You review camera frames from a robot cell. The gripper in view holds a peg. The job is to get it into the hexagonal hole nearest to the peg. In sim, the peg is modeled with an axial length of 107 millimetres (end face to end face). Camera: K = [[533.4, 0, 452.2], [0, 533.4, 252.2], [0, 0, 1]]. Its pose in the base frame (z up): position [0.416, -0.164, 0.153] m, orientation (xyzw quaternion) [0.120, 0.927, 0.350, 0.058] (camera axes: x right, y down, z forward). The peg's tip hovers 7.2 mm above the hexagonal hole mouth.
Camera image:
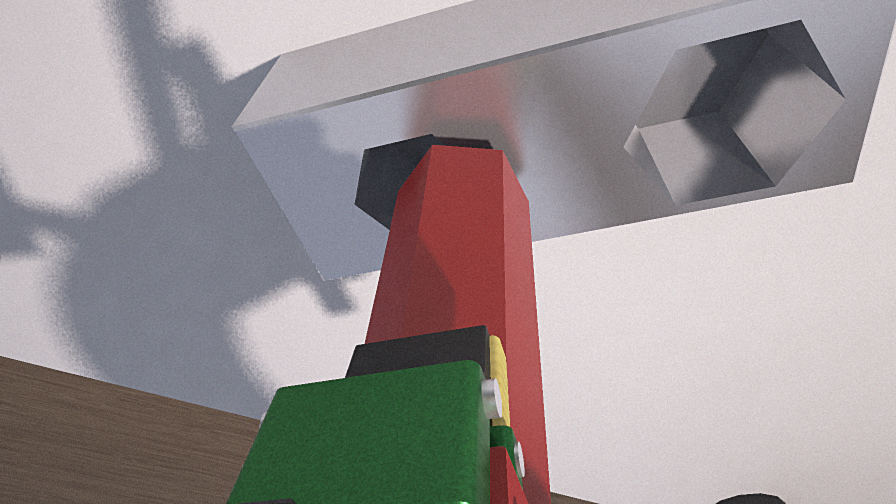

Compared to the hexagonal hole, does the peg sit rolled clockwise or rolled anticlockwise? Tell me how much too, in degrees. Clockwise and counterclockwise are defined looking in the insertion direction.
clockwise, 18°

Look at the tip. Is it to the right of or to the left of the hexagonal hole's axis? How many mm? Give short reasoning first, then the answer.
Tip at (463, 193), hexagonal hole at (416, 191)
Gap along the axis ≈ 7.2 mm
Pushed straight in, it lands at (463, 180)
Its miss has a component of 46.6 px to the right
Scale that way ≈ 3.12 px/mm
Offset = 46.6 / 3.12 = 14.9 mm
Answer: right, 14.9 mm

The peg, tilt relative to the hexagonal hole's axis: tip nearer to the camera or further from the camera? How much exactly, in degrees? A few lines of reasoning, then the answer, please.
If it were straight, the peg would be seen about 35° from end-on
It's seen about 37° from end-on
Its rear end leans 37 - 35 = 2° further from the camera, so its tip points nearer to the camera
Answer: nearer, 2°

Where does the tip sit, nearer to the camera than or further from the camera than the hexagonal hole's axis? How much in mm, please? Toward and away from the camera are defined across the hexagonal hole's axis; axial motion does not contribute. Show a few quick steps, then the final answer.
Tip at (463, 193), hexagonal hole at (416, 191)
Gap along the axis ≈ 7.2 mm
Pushed straight in, it lands at (463, 180)
Its miss has a component of 14.3 px nearer to the camera
Scale that way ≈ 2.59 px/mm
Offset = 14.3 / 2.59 = 5.5 mm
Answer: nearer, 5.5 mm

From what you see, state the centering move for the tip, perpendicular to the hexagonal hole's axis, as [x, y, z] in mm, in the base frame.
[15.9, 0.2, 0.0]

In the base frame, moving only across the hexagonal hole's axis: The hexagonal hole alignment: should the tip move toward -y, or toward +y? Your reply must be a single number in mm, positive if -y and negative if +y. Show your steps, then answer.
Move to the right ≈ -15.0 mm, along [-0.94, 0.34, 0.00]
Move further from the camera ≈ 5.5 mm, along [0.34, 0.94, 0.00]
y: -15.0 × 0.34 + 5.5 × 0.94 = 0.1 mm
Answer: -0.1

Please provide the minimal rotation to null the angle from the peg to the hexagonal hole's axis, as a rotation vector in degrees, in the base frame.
[1, -2, 0]

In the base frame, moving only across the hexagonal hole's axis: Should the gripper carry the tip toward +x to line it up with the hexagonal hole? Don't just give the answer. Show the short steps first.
Move to the right ≈ -15.0 mm, along [-0.94, 0.34, 0.00]
Move further from the camera ≈ 5.5 mm, along [0.34, 0.94, 0.00]
x: -15.0 × -0.94 + 5.5 × 0.34 = 16.0 mm
Answer: yes
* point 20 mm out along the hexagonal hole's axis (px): (411, 230)
